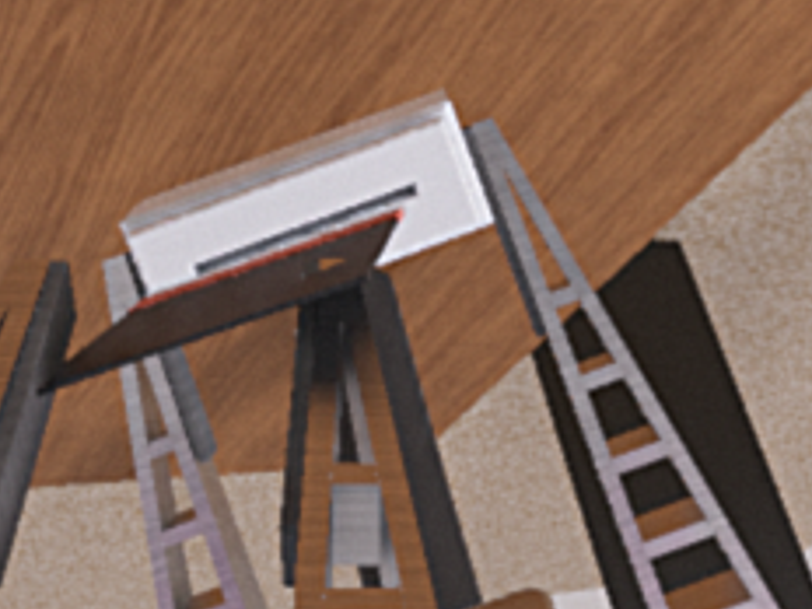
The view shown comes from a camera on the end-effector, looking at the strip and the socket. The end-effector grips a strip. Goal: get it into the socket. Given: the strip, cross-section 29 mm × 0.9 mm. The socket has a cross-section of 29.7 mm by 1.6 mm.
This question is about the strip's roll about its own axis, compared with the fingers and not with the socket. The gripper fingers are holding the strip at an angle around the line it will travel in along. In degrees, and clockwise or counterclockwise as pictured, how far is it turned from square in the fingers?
20 degrees, counterclockwise

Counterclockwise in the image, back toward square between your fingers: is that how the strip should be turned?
No

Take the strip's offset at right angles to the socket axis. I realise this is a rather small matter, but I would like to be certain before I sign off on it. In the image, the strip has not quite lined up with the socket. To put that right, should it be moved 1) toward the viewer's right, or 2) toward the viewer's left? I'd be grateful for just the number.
1

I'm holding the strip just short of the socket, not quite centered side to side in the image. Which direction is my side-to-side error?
Leftward.

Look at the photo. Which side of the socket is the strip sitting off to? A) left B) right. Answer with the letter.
A

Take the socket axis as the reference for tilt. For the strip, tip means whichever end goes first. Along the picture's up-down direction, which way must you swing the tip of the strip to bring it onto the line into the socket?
Upward

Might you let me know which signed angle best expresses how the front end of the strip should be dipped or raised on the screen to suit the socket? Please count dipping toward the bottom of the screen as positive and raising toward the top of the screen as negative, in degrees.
-2°

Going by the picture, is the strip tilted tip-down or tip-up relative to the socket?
tip-down

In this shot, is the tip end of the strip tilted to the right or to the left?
It's tilted to the right.

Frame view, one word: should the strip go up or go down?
down

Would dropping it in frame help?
Yes

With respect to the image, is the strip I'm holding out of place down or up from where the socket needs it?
up
